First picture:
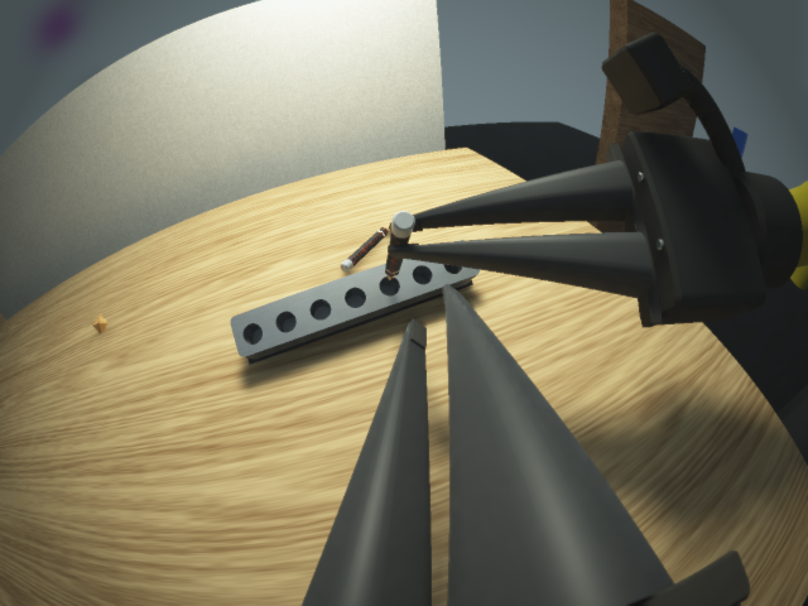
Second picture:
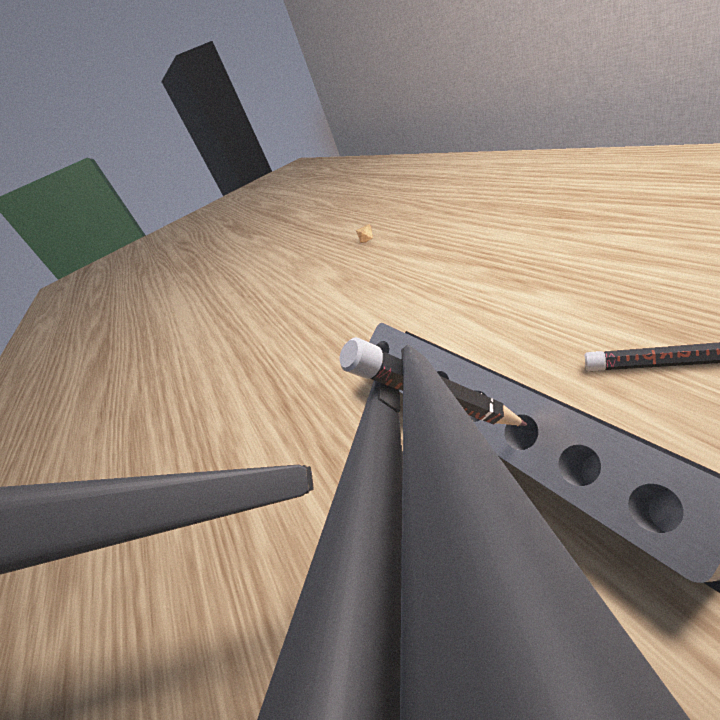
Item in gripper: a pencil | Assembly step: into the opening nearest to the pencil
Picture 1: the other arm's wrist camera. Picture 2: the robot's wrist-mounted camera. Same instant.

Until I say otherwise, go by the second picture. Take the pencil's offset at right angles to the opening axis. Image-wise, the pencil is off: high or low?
High
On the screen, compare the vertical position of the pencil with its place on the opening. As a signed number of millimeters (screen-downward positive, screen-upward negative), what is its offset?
-3.7 mm
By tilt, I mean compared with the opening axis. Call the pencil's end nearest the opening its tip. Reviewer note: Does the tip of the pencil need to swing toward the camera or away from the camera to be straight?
The tip needs to swing 3° away from the camera.
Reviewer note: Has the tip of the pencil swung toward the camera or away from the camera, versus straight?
The tip has swung 3° toward the camera.
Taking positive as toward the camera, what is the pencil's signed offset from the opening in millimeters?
+1.7 mm
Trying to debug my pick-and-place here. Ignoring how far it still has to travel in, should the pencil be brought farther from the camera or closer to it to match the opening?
Farther
